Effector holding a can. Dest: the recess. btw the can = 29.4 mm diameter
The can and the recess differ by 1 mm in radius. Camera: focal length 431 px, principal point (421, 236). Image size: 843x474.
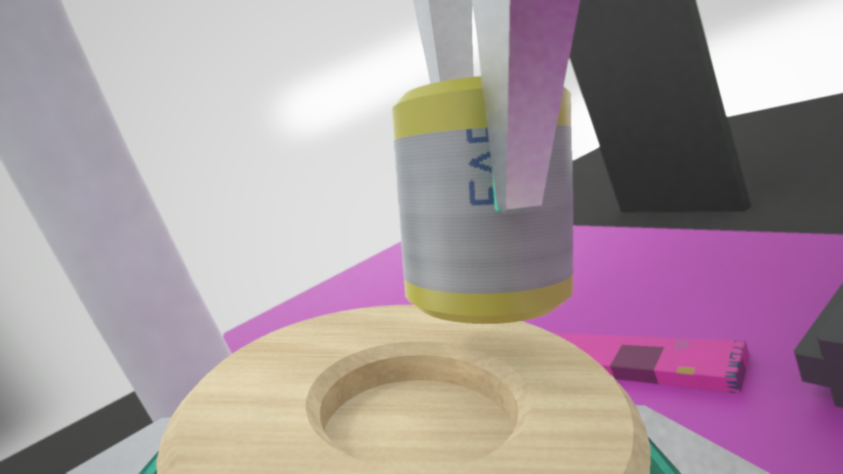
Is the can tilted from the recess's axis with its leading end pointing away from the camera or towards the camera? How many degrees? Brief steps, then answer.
If it were straight, the can would be seen about 70° from end-on
It's seen about 73° from end-on
Its rear end leans 73 - 70 = 3° away from the camera, so its leading end points towards the camera
Final answer: Towards, 3°

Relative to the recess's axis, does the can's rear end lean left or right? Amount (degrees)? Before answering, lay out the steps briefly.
Leading end at (487, 298)
30 mm back along its center line: (479, 128)
If it were straight, that would be at (492, 127)
The difference has a component of 11.8 px left
At about 6.0 px/mm, that's 11.8 / 6.0 = 2.0 mm
Its rear end leans asin(2.0 / 30) = 4° that way, so its leading end points right
Final answer: Left, 4°

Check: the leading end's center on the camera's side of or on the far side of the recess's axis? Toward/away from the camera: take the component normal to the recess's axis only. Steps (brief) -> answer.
Leading end at (487, 298), recess at (419, 389)
Gap along the axis ≈ 11.5 mm
Pushed straight in, it lands at (485, 357)
Its miss has a component of 34.1 px away from the camera
Scale that way ≈ 2.92 px/mm
Offset = 34.1 / 2.92 = 11.7 mm
Final answer: Far side
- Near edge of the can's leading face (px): (492, 323)
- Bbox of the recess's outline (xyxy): [320, 345, 518, 457]
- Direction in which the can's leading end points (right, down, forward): [0.06, 0.99, 0.15]
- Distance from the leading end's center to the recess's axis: 16.3 mm
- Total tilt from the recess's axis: 5°
